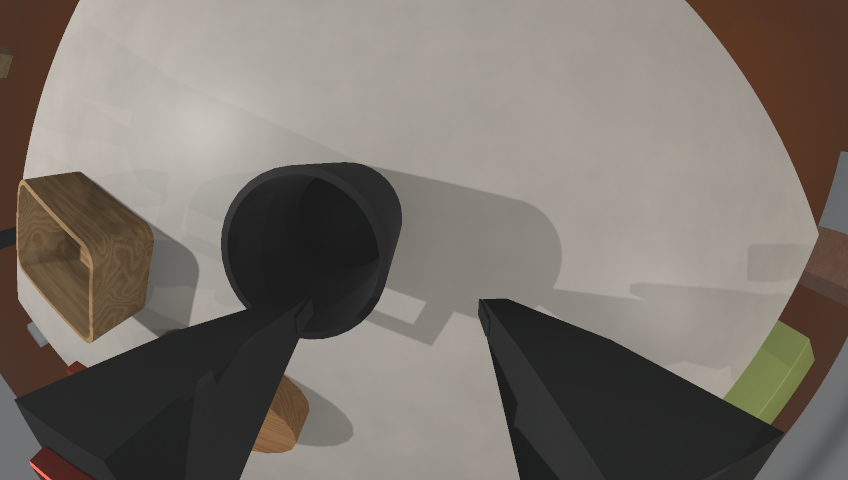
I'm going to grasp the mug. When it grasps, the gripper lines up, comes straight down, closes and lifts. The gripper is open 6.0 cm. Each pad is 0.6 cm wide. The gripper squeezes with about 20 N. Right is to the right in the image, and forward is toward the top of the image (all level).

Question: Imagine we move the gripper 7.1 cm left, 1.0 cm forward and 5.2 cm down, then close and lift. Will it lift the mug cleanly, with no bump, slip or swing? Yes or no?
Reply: Yes

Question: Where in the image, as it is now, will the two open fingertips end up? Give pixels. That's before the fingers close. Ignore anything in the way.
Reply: (222, 244) and (321, 244)

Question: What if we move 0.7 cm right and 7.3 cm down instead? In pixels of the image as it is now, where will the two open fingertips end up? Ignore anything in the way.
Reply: (363, 252) and (469, 252)

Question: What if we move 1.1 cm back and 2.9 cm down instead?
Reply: (334, 301) and (466, 302)
